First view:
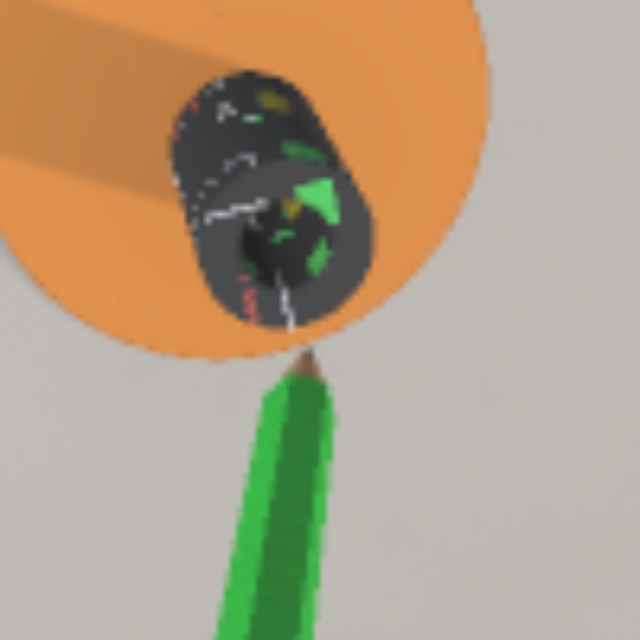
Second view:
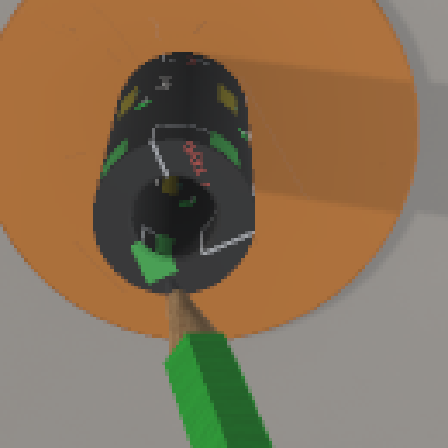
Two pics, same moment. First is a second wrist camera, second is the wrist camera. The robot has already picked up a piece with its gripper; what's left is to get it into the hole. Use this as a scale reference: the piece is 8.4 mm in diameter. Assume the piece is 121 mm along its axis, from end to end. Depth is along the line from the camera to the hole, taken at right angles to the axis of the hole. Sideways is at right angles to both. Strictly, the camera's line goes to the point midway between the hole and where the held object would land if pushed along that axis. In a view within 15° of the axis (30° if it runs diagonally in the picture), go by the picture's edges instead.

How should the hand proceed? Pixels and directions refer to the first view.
Swing the piece's back end 9° right and 7° to the far side, pivoting on its leading end. Move the piece 0.0023 m right and 0.0028 m to the near side. Then guide it straight in.
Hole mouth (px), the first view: (286, 246)
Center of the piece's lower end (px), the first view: (307, 350)
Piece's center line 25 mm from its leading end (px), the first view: (297, 423)
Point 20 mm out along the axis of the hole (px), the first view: (308, 299)
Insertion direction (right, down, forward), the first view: [0.00, -0.46, 0.89]
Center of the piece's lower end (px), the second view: (171, 281)
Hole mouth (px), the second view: (174, 218)
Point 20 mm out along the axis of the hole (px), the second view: (169, 278)
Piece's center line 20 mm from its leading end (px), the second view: (201, 364)
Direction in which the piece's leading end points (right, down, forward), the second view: [-0.22, -0.16, 0.96]
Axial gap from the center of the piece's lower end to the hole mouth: 0.0283 m
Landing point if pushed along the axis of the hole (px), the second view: (177, 195)
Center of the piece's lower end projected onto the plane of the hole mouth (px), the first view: (277, 270)
